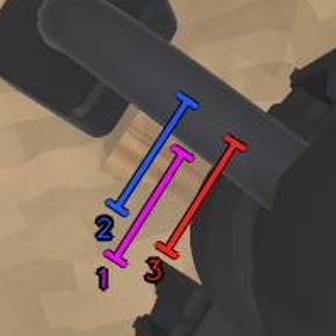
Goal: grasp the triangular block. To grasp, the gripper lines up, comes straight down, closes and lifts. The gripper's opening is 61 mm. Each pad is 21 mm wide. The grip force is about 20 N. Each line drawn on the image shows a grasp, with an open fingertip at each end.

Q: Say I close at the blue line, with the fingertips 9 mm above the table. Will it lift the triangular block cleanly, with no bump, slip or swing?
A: Yes.
